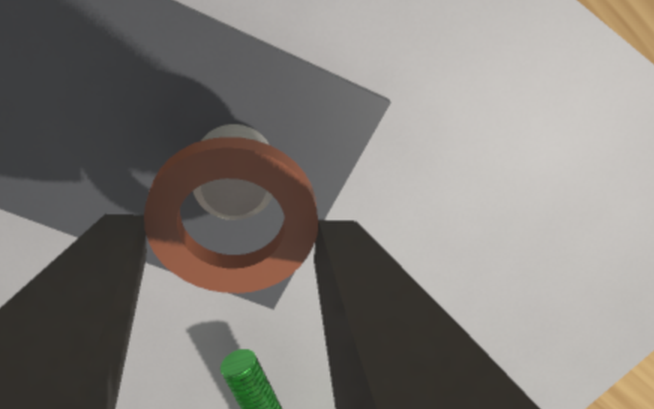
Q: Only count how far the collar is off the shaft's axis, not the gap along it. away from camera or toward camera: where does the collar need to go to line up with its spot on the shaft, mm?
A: toward camera, 3 mm

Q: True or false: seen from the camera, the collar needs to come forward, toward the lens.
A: True

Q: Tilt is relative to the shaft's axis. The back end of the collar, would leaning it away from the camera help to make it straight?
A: No
